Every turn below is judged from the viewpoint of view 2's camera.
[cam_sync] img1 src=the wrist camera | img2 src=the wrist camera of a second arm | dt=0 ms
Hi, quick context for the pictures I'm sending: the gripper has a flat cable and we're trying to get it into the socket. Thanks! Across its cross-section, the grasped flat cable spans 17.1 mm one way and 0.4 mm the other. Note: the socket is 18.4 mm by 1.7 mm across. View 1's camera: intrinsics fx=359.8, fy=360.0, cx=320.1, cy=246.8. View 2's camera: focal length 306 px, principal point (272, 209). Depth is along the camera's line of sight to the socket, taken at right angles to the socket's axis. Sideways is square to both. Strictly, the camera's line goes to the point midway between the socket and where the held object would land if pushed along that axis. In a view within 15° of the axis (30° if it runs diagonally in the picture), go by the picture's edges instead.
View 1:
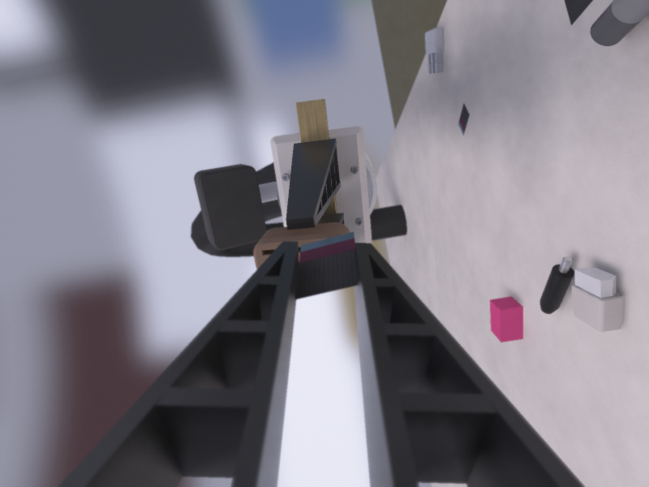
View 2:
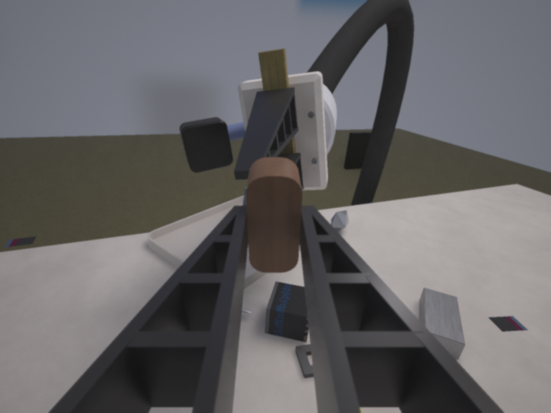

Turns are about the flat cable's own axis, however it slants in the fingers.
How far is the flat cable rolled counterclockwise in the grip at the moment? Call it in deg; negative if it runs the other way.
-18
